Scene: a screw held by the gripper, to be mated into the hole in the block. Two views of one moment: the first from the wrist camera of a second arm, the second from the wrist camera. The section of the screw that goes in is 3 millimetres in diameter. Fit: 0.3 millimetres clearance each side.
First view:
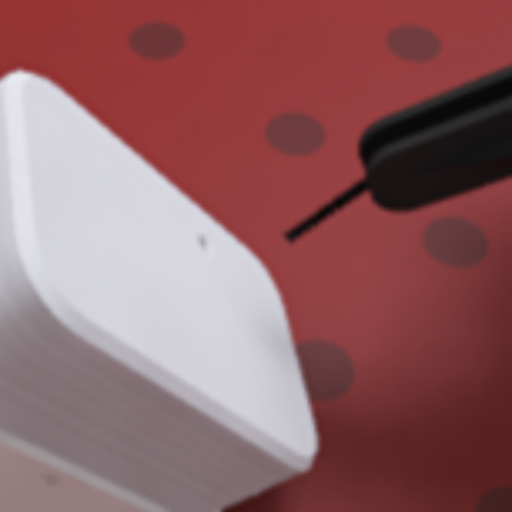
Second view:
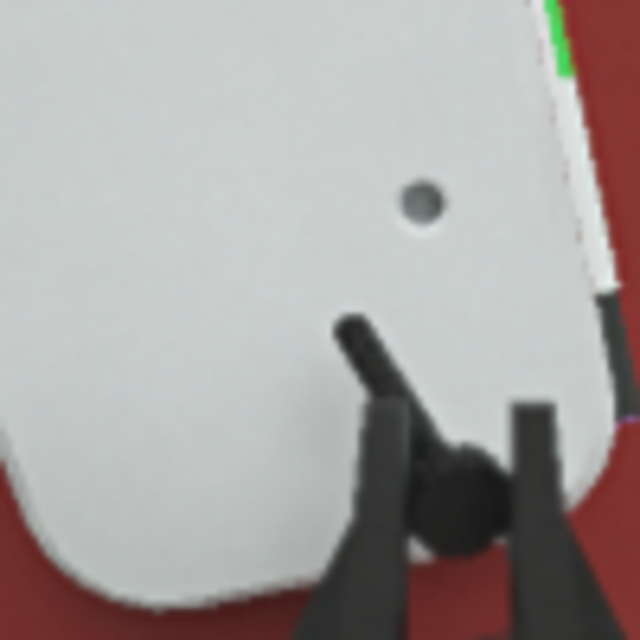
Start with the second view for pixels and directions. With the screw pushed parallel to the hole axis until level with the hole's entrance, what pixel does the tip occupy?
(361,261)

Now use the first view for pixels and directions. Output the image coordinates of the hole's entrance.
(205,244)

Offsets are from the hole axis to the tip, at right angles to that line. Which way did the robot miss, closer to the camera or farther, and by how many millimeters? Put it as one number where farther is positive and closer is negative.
-1.3 mm

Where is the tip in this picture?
(286,239)

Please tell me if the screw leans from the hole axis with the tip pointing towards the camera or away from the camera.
towards

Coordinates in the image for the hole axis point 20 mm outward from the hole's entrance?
(292,196)

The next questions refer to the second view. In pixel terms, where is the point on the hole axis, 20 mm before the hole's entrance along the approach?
(416,292)

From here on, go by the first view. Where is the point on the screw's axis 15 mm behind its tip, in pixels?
(351,193)

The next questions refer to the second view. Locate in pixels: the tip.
(350,329)

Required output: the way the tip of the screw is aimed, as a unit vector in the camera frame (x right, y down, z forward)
[-0.32, -0.52, 0.79]

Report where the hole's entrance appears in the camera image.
(421,207)

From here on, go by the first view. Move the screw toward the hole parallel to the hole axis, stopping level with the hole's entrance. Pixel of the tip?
(220,275)

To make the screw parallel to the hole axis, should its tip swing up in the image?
yes

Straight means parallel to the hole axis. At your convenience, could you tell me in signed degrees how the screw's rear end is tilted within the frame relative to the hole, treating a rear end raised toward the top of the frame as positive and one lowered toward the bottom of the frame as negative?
+6°

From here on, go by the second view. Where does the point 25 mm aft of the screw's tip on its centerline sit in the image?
(459,503)
